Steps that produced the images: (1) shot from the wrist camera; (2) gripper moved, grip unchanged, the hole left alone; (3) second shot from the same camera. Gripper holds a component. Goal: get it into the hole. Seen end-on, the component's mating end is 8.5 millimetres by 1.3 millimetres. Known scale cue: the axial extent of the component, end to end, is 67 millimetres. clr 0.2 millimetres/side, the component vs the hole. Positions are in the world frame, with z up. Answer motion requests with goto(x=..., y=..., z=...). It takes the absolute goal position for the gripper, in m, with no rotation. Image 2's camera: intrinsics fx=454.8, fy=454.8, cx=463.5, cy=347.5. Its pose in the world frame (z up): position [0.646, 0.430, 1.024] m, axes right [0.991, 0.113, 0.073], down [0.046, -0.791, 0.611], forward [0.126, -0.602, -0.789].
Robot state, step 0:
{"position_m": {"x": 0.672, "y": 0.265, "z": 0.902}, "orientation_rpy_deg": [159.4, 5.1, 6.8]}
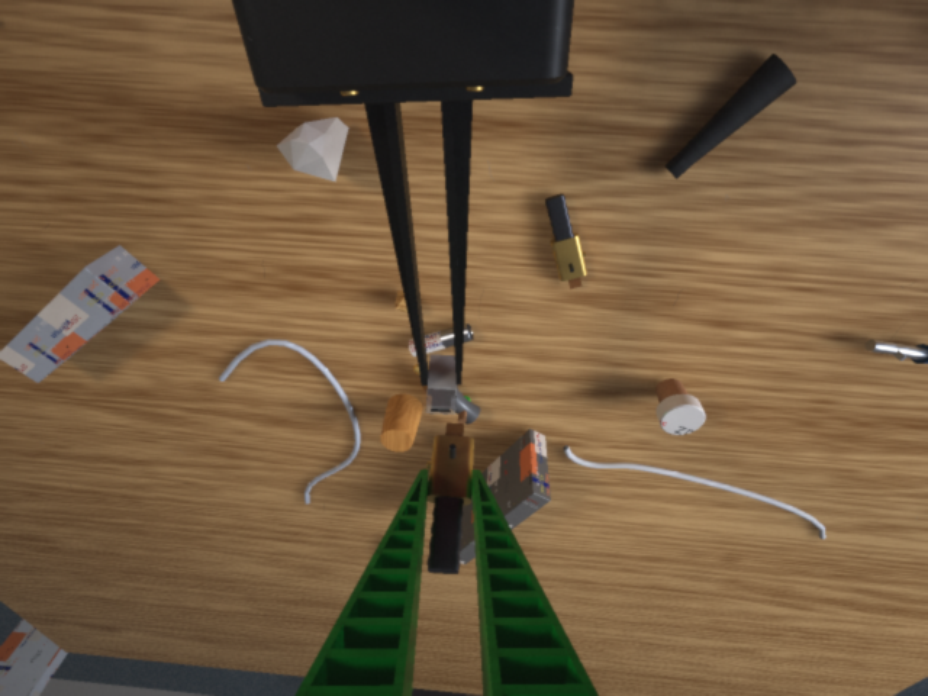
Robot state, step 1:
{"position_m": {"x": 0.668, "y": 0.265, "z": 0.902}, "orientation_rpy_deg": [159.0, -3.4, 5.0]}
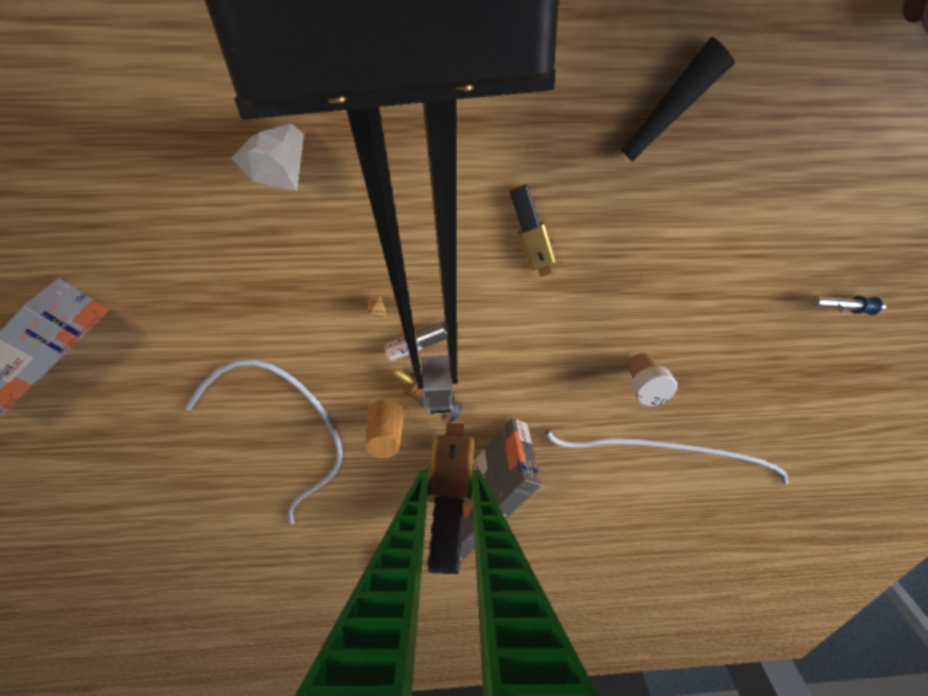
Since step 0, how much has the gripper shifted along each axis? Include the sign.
{"x": -0.004, "y": 0.000, "z": 0.000}
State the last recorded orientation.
[159.0, -3.4, 5.0]
